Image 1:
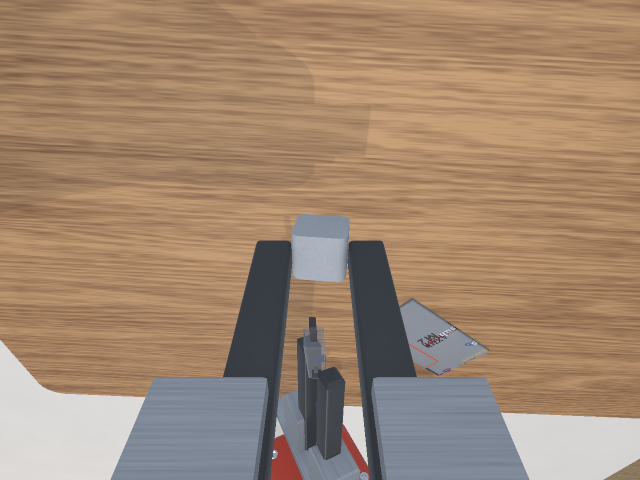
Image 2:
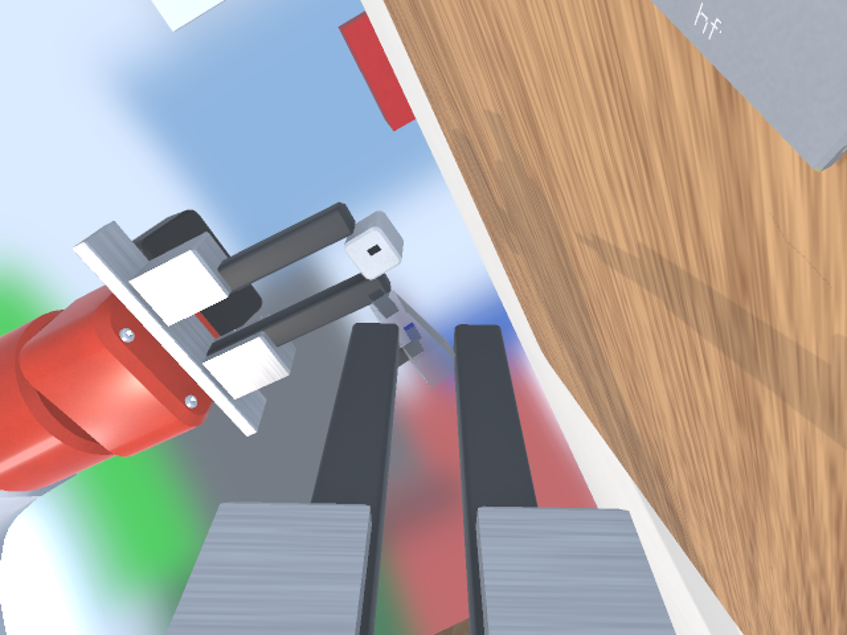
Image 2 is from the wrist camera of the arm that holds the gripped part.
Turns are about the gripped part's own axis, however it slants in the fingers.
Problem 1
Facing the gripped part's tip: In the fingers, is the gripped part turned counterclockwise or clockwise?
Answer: Clockwise
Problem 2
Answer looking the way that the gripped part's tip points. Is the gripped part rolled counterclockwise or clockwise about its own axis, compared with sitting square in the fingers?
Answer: Counterclockwise
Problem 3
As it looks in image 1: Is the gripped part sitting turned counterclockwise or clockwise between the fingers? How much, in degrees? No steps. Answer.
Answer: Clockwise, 28°
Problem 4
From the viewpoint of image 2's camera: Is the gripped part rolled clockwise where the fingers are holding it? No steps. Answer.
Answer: No
